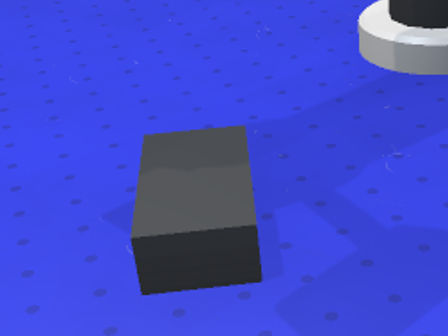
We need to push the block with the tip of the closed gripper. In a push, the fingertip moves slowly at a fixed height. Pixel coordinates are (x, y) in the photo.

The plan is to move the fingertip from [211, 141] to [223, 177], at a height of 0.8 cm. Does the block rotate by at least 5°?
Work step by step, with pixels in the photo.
In the photo, it goes mostly down.
The center of mass is at [198, 202]. Projected to the push's height, it's at [199, 211].
The push's line passes right of the center of mass.
Pushing down, right of the center of mass, turns it clockwise.
Answer: Yes
